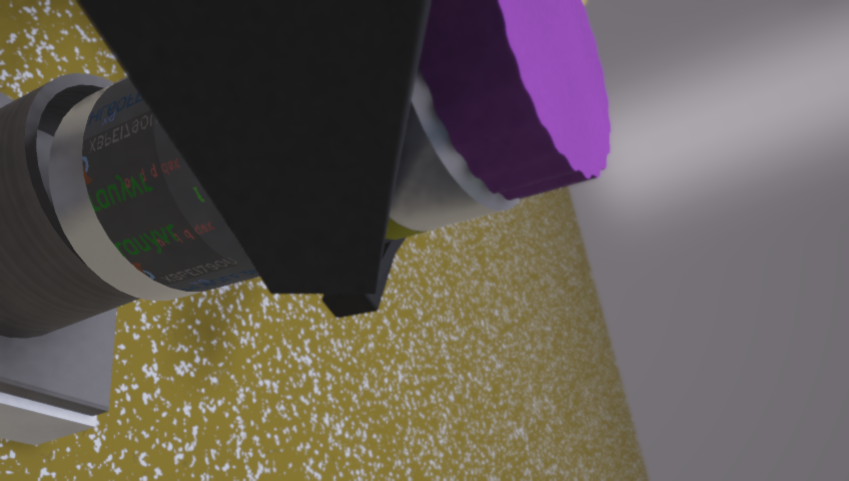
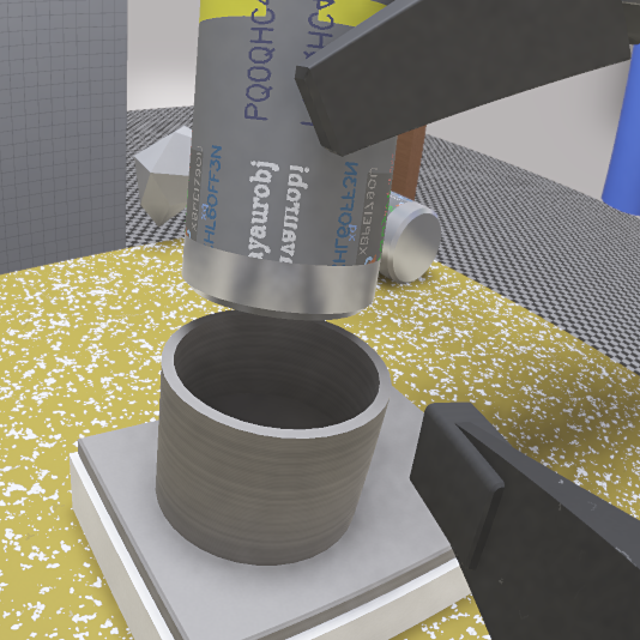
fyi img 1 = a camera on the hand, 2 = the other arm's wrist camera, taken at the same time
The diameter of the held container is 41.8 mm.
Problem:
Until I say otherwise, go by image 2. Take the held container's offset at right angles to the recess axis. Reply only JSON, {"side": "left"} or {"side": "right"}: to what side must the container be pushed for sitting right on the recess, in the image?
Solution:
{"side": "right"}
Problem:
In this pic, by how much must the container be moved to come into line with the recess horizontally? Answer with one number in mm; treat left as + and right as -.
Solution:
-2.3 mm
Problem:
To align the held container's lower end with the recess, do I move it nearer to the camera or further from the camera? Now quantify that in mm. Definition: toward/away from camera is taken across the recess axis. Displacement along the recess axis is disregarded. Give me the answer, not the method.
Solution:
11.8 mm nearer
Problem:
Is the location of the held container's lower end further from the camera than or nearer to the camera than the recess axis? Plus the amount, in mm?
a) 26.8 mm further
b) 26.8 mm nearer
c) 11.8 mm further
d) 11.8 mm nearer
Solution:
c
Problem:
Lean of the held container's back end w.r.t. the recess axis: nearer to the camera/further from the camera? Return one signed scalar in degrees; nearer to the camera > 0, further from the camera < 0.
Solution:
-10.4
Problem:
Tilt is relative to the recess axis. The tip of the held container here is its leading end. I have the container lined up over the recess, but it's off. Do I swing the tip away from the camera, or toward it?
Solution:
Away from the camera.
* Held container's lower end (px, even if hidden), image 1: (142, 196)
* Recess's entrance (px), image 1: (124, 182)
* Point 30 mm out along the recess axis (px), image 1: (238, 130)
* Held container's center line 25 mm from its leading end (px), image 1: (234, 162)
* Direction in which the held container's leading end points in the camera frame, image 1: [-0.84, 0.22, 0.50]
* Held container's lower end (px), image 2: (277, 291)
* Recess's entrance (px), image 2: (277, 363)
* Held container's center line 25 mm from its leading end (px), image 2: (290, 175)
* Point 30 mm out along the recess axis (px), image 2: (296, 228)
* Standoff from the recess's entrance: 10.8 mm
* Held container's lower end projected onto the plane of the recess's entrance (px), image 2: (271, 334)
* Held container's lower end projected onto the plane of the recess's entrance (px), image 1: (100, 214)
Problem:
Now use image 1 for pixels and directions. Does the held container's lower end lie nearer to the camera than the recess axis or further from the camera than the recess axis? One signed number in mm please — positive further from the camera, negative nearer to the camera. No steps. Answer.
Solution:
-11.2
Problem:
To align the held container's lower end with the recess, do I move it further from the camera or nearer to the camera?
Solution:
Further
